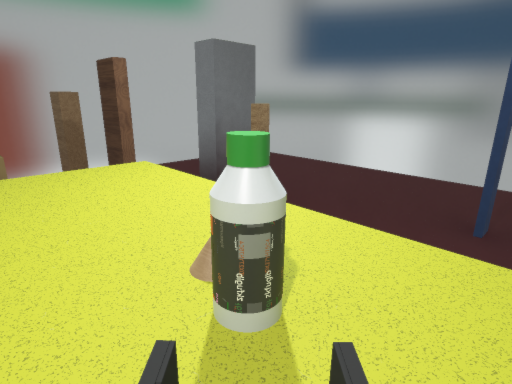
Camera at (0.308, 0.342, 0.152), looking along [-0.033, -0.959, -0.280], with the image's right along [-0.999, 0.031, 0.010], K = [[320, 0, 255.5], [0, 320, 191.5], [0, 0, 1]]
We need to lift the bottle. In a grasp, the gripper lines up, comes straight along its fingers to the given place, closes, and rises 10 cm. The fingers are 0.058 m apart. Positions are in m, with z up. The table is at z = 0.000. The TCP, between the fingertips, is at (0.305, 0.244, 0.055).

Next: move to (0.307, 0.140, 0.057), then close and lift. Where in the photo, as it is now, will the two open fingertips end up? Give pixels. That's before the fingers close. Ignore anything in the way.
(204, 241) and (288, 242)

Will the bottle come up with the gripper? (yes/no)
yes

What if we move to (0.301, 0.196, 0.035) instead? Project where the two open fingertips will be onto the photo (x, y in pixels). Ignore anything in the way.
(205, 322) and (312, 323)

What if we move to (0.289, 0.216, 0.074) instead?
(222, 279) and (352, 280)

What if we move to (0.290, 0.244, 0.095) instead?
(213, 270) and (380, 271)

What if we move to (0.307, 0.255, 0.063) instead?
(164, 370) and (335, 371)
